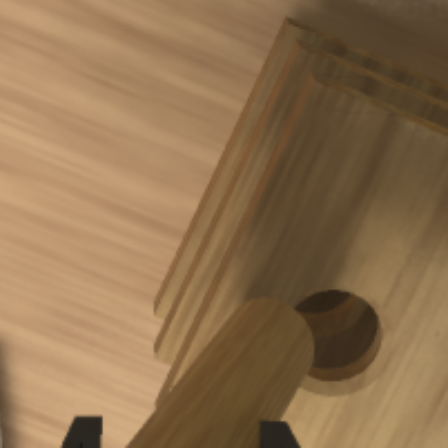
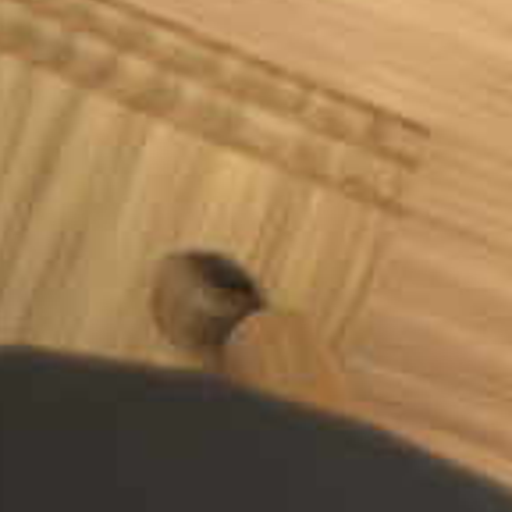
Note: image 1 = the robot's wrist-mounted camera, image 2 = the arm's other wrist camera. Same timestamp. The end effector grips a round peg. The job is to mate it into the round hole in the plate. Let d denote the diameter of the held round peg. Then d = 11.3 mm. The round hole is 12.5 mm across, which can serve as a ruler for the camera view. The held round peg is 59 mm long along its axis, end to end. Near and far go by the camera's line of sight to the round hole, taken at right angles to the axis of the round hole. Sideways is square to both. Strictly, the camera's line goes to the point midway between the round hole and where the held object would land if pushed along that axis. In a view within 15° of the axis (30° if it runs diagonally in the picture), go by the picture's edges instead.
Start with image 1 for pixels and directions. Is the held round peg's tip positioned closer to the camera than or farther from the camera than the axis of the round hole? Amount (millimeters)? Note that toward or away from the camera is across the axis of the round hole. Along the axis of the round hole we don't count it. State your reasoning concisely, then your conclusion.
Image 1: leading end at (268, 343), round hole at (334, 341)
Image 2: leading end at (275, 353), round hole at (202, 311)
Let g be the gap along the axis, d the offset away from image 1's camera, and s the offset to the right in image 1
s ≈ -7.9 mm
In image 1 it looks -1.8 mm out along the axis: 0.49 g + 0.87 d + 0.04 s = -1.8
In image 2 it looks 0.4 mm out along the axis: 0.45 g - 0.64 d + 0.62 s = 0.4
Solving: g = 5.2 mm, d = -4.6 mm
Answer: 4.6 mm closer
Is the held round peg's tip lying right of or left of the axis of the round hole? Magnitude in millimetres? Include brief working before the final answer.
Leading end at (268, 343), round hole at (334, 341)
Gap along the axis ≈ 5.3 mm
Pushed straight in, it lands at (264, 322)
Its miss has a component of 63.2 px left
Scale that way ≈ 7.96 px/mm
Offset = 63.2 / 7.96 = 7.9 mm
Answer: 7.9 mm left
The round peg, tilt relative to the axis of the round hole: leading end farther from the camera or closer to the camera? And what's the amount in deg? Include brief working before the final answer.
Leading end at (268, 343)
20 mm back along its center line: (222, 412)
If it were straight, that would be at (287, 436)
The difference has a component of 31.6 px closer to the camera
At about 8.64 px/mm, that's 31.6 / 8.64 = 3.7 mm
Its tail end leans asin(3.7 / 20) = 11° that way, so its leading end points farther from the camera
Answer: 11 deg farther
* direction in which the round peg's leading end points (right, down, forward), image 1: [0.34, -0.05, 0.94]
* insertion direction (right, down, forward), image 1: [0.00, -0.17, 0.99]
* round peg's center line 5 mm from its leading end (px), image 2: (284, 377)
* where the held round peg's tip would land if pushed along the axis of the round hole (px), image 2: (283, 333)
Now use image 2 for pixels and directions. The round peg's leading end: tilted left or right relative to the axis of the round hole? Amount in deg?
21 deg left
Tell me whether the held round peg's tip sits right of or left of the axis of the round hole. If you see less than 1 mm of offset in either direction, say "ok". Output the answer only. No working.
right
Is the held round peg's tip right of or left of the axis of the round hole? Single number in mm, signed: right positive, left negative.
9.0
